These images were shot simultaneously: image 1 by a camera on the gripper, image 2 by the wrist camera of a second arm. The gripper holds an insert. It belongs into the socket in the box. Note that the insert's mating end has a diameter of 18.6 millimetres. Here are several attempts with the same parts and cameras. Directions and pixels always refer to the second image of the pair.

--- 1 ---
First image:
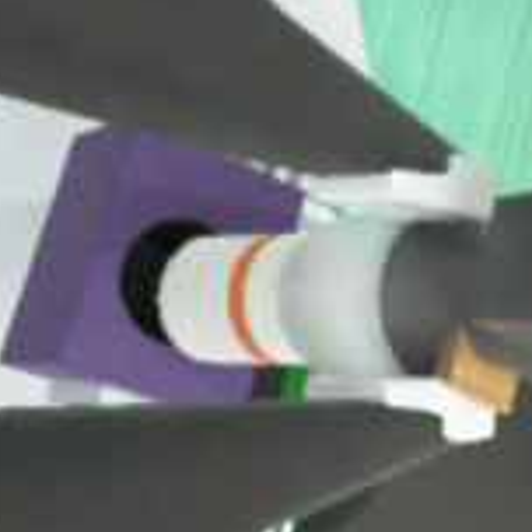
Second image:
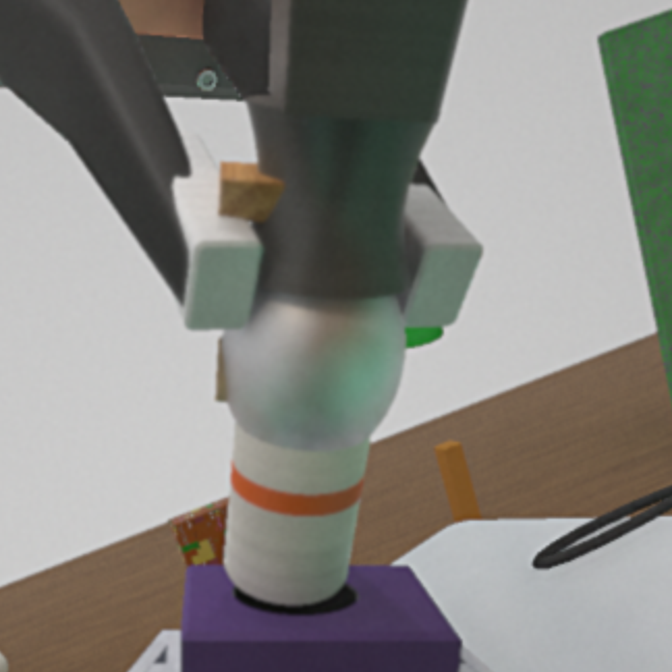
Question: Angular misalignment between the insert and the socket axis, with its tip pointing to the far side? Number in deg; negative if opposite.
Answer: 14.6
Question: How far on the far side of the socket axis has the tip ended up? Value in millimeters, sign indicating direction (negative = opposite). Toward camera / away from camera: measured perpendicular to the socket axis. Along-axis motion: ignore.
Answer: -2.9

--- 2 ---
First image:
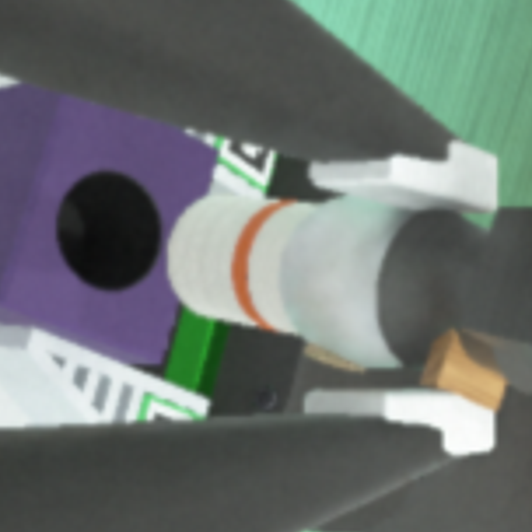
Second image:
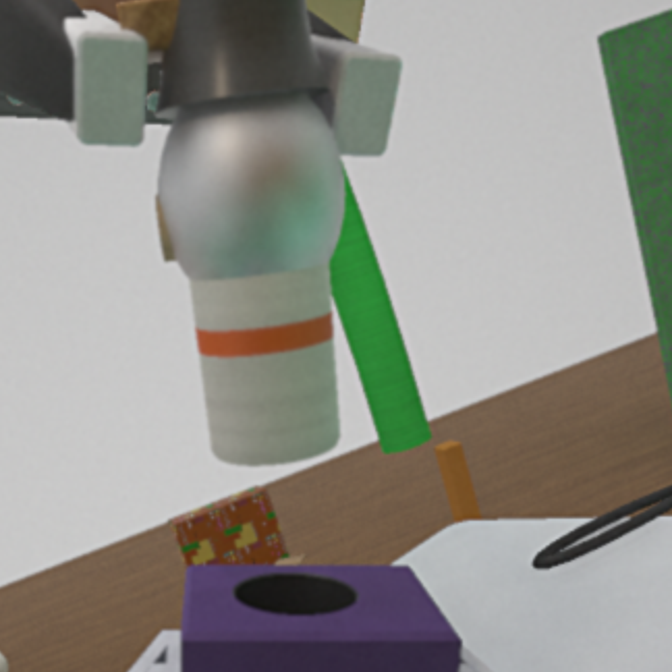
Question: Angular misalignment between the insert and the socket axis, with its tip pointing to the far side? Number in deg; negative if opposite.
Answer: 5.4
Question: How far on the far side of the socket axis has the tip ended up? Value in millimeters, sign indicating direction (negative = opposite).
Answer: -4.1

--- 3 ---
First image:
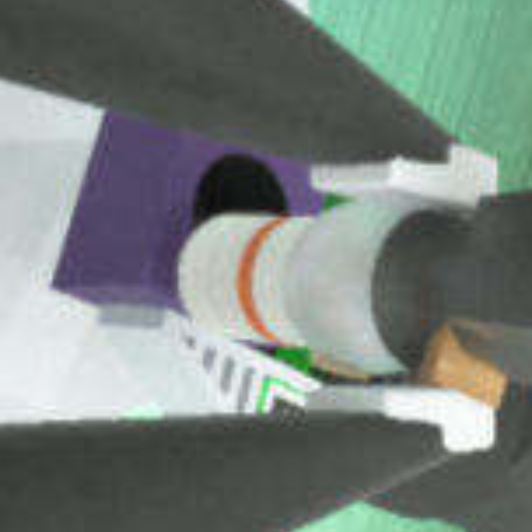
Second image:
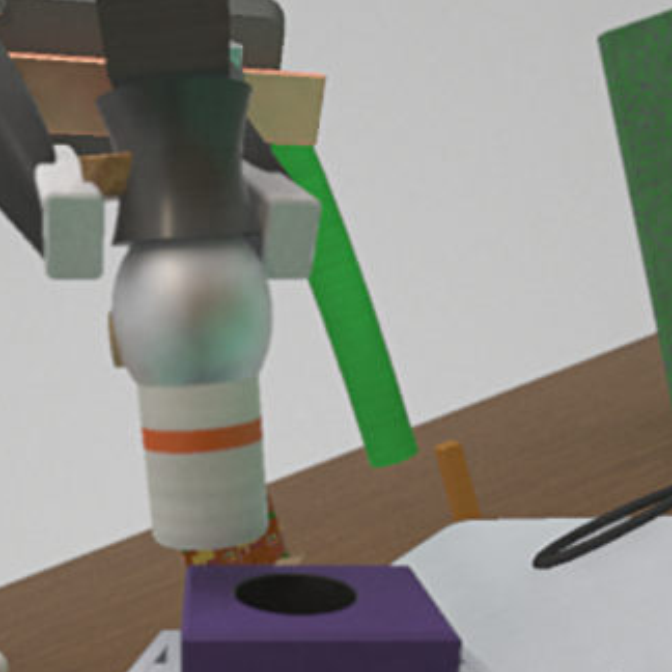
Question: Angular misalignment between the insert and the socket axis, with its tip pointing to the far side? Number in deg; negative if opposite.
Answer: 0.4
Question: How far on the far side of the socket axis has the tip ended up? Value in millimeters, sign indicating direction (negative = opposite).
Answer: 4.9
